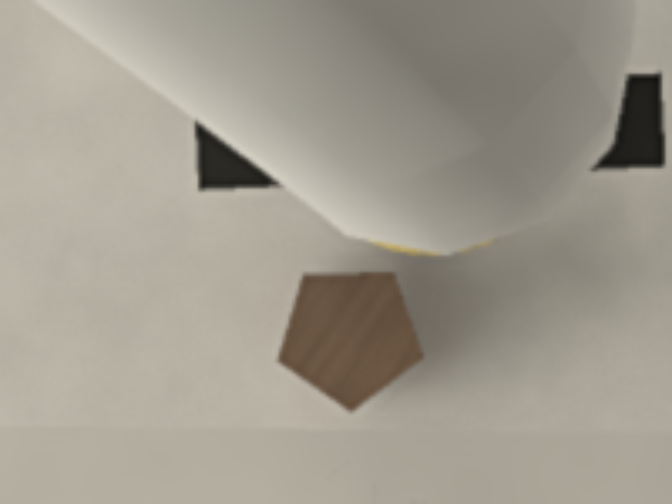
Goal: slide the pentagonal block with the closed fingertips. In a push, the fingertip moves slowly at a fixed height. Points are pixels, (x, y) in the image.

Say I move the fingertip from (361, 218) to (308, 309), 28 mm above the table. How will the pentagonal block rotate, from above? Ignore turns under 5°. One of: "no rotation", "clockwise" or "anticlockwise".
anticlockwise
